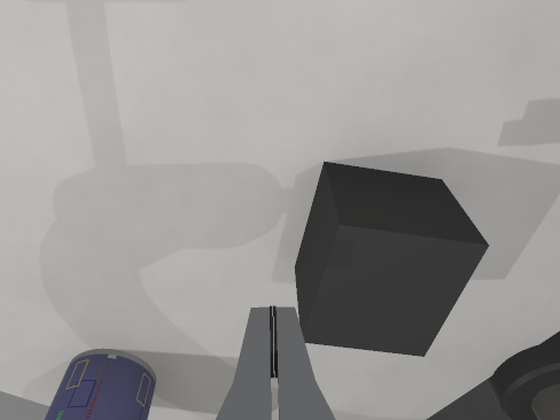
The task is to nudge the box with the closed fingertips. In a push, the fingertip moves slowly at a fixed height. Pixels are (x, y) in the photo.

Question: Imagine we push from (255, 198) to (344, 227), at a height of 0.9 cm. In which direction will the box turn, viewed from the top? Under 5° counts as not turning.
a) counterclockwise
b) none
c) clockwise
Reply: b
